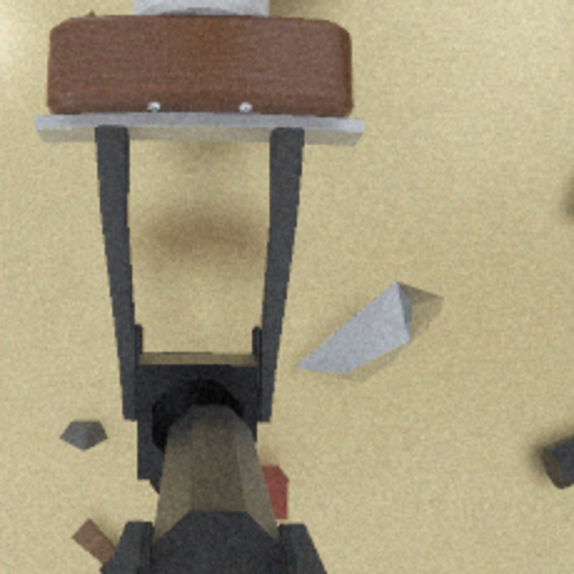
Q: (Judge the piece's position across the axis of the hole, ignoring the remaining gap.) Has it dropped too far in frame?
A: Yes
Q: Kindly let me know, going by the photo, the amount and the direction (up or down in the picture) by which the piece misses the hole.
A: Down, 5.5 mm
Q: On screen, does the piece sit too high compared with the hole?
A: No
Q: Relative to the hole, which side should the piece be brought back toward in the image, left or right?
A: Left
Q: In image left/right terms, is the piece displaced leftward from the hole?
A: No
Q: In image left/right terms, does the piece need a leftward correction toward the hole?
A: Yes
